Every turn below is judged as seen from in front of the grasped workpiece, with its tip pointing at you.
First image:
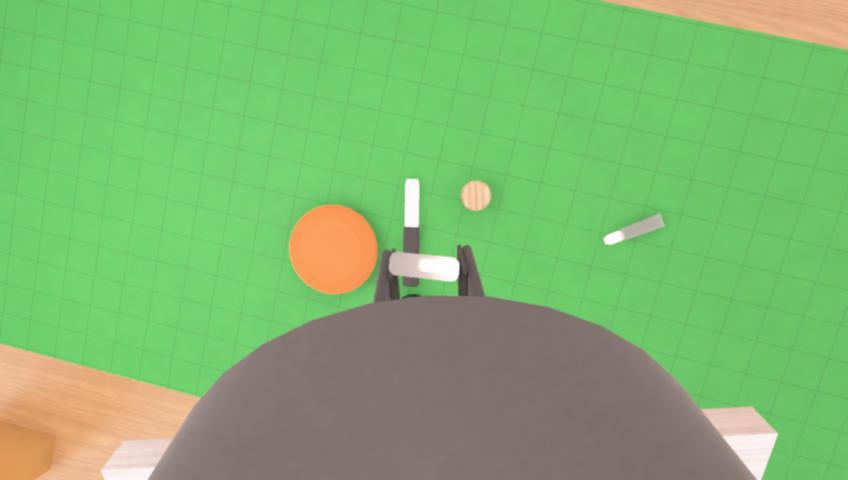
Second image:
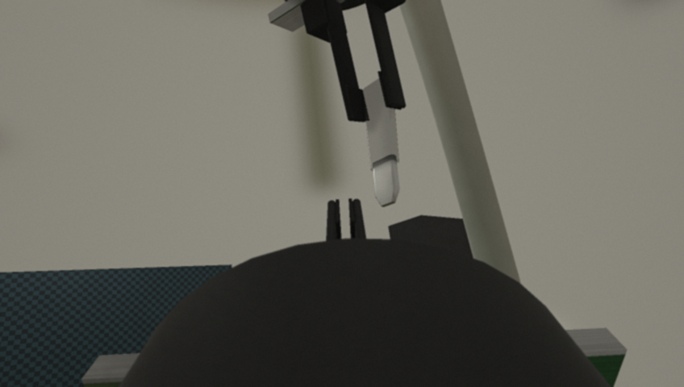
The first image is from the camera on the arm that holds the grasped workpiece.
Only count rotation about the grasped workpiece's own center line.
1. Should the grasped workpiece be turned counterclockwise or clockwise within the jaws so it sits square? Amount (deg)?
9° clockwise
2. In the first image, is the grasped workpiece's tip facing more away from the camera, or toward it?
away
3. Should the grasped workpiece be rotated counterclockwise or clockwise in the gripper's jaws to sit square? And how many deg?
9° clockwise
